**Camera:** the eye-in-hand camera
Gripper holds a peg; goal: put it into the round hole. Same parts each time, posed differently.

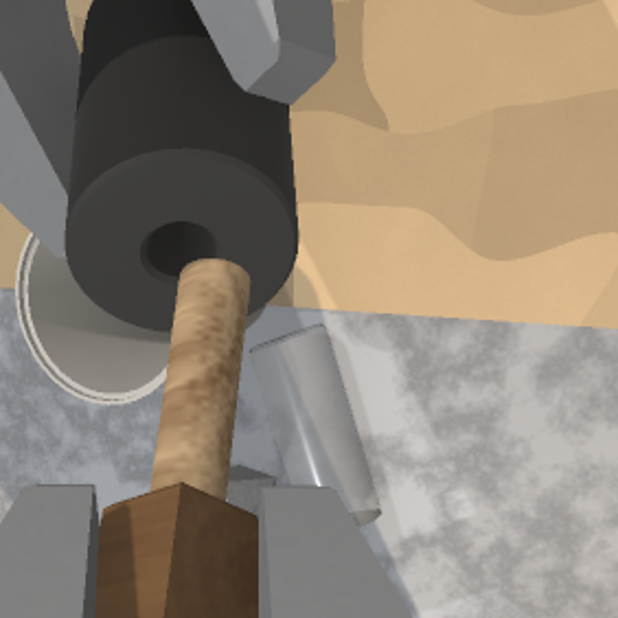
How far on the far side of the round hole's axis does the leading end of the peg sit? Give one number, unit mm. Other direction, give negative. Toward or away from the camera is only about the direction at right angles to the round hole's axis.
-2.7
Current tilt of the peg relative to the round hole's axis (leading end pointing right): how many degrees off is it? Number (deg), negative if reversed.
7
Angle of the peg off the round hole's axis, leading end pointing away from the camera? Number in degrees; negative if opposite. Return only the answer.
-12
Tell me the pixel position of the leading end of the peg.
(215, 280)
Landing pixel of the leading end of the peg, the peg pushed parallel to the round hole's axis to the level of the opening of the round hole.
(214, 226)
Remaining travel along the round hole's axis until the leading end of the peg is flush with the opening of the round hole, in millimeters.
5.8 mm

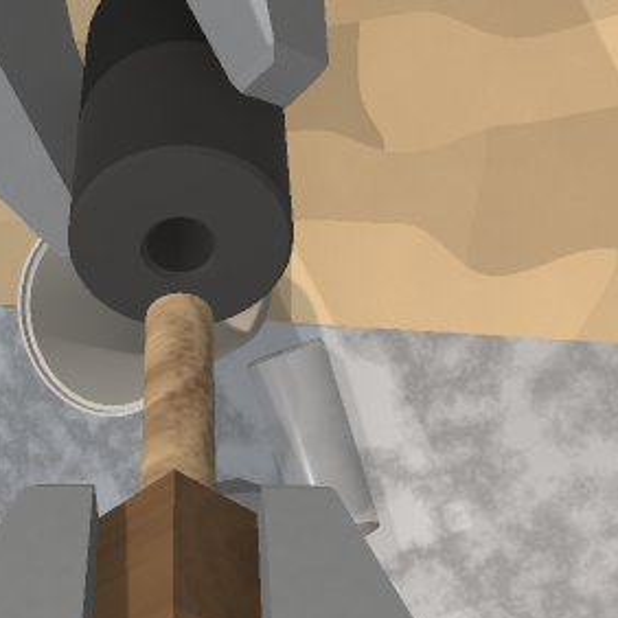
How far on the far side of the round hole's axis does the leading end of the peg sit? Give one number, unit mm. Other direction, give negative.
0.0
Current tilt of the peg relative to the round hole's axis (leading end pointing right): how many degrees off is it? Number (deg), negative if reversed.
0
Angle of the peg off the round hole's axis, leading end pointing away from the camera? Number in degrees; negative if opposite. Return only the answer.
0
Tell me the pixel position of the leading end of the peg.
(179, 318)
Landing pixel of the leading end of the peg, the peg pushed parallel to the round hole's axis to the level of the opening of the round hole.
(180, 249)
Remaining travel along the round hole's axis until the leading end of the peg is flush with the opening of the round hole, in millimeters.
7.9 mm

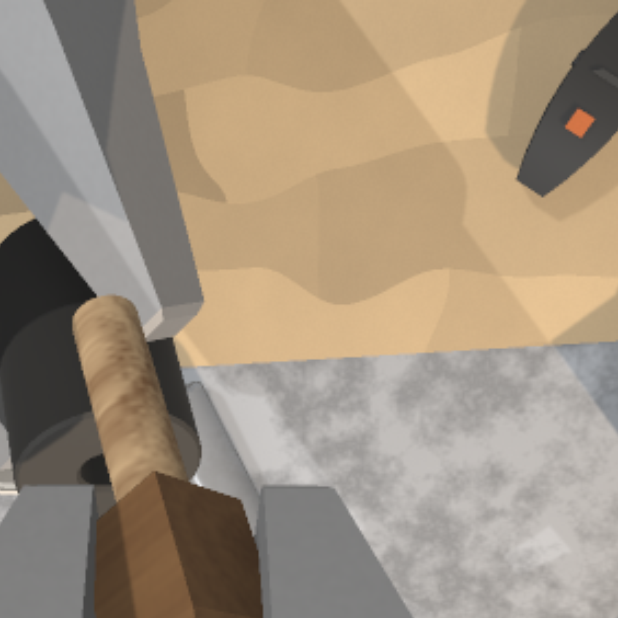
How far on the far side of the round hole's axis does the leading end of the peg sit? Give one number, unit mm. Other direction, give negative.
-21.0
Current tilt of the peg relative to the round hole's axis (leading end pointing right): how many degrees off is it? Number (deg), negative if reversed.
-2
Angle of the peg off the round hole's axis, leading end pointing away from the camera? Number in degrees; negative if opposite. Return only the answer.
0
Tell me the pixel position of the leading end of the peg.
(105, 320)
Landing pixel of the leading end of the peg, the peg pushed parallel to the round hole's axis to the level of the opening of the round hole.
(104, 318)
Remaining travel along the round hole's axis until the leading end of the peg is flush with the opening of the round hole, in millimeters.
0.3 mm

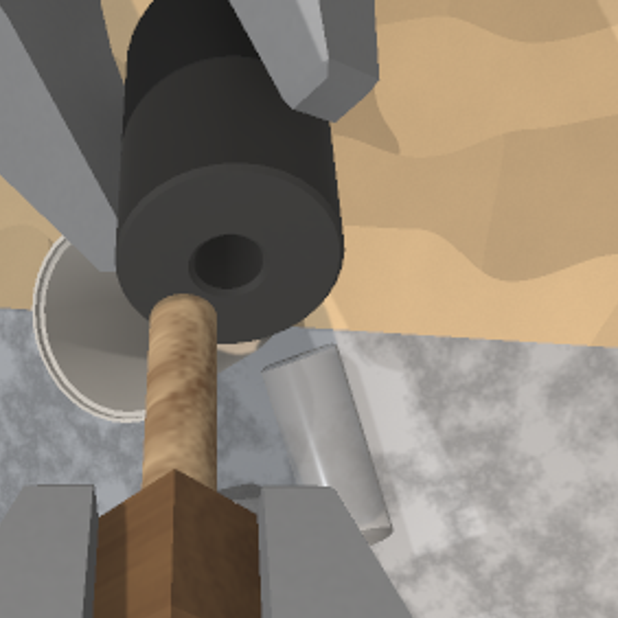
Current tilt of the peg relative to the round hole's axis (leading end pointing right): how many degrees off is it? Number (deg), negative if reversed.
1
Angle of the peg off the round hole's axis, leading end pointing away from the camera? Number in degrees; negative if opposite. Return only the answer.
0
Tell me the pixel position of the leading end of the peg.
(183, 319)
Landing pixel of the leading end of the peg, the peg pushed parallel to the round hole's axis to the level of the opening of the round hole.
(183, 266)
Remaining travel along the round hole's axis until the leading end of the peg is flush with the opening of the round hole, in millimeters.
6.1 mm
